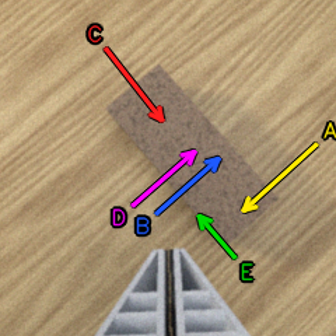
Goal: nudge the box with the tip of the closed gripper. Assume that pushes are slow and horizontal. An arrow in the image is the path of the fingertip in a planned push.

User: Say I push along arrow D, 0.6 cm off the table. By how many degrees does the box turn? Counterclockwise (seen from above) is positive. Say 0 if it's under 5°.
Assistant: 0
